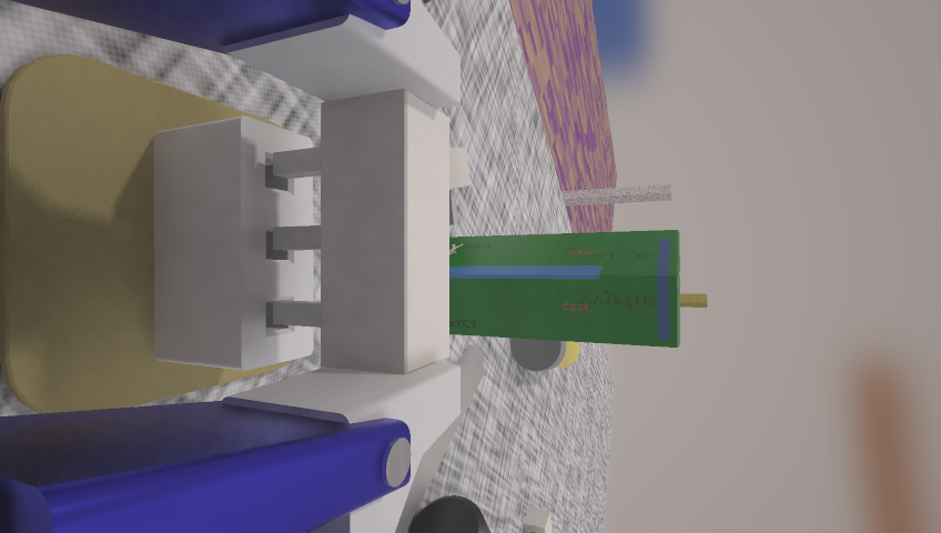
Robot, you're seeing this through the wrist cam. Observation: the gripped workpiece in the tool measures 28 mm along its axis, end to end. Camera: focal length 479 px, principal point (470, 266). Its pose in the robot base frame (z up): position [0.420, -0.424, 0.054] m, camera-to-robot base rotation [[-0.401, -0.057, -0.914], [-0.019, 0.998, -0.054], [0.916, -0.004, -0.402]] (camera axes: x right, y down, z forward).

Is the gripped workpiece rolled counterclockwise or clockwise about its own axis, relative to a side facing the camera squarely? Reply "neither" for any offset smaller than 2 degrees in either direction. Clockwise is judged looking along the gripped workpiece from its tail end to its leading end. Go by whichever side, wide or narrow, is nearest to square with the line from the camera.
Clockwise

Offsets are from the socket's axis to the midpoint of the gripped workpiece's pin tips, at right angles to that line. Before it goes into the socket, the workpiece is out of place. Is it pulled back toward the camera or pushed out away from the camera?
Pulled back

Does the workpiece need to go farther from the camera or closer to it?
Farther from the camera, by 2.0 mm.

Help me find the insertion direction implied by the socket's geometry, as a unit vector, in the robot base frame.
[0.00, 0.00, -1.00]

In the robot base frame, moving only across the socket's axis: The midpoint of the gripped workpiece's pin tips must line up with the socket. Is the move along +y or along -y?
+y

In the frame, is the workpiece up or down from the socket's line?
It's up from the line in the frame.

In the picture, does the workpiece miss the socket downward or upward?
It misses upward in the picture.
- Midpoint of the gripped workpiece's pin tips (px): (281, 239)
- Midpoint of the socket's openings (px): (280, 245)
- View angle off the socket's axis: 44.7 degrees
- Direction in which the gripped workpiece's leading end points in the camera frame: [-0.92, 0.00, 0.40]
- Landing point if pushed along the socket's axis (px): (270, 239)
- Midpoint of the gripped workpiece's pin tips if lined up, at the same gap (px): (290, 244)
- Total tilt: 0.4 degrees
